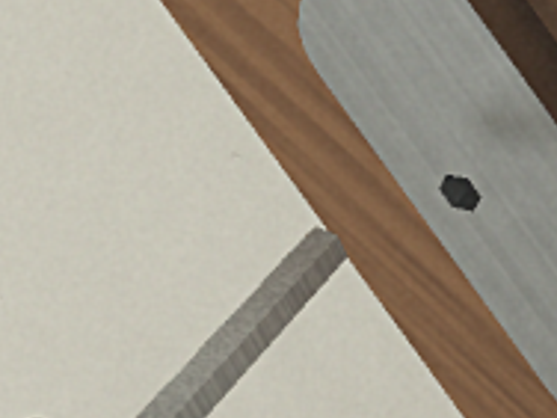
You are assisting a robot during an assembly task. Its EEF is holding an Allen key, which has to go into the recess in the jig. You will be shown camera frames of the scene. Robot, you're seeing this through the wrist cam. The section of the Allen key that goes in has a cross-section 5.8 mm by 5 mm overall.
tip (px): [327, 244]
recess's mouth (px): [459, 193]
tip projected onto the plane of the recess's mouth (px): [444, 129]
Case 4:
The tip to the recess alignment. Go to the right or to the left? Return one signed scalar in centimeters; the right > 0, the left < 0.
0.70
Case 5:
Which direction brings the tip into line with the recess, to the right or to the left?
right
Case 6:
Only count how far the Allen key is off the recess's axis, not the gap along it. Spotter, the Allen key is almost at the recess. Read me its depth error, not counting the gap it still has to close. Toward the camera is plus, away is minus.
+6.7 mm
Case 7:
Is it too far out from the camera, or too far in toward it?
Too far in toward the camera, 6.7 mm.
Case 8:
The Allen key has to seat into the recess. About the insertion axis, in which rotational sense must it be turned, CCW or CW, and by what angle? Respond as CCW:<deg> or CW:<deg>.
CCW:16
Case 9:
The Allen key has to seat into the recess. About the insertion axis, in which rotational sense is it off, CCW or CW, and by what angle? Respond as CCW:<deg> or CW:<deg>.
CW:16
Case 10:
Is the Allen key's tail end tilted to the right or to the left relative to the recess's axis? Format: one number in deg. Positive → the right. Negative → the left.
3
